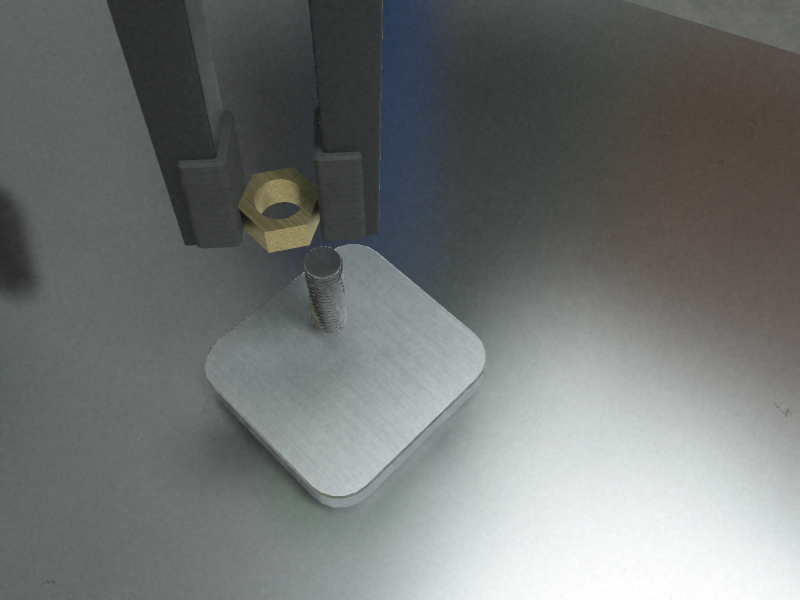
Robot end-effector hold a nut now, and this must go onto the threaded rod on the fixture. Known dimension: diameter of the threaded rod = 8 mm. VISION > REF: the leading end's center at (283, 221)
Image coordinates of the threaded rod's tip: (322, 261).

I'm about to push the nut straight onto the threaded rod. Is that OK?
No. Tilt the nut's back end 2 degrees away from the camera, pivoting on its leading end. Move the nut 6.3 mm right. Then slide it straight on.
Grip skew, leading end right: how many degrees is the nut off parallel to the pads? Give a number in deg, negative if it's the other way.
-1
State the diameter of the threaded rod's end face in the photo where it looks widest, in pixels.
38 px
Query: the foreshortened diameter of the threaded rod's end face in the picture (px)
31 px
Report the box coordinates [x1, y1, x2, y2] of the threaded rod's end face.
[303, 245, 341, 277]
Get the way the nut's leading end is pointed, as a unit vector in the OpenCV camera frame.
[-0.03, 0.49, 0.87]
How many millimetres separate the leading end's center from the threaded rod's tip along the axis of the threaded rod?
14.5 mm
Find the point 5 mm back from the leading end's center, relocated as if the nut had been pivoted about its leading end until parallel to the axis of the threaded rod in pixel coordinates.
(279, 204)
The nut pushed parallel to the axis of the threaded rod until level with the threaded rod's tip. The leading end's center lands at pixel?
(291, 265)
